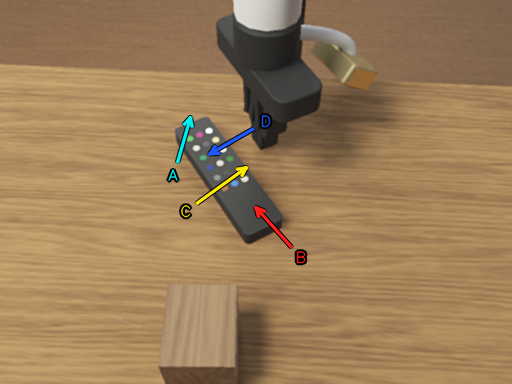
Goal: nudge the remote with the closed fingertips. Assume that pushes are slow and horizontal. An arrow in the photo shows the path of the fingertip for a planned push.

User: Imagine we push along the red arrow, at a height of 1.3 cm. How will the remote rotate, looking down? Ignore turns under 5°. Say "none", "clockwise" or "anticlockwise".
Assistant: none
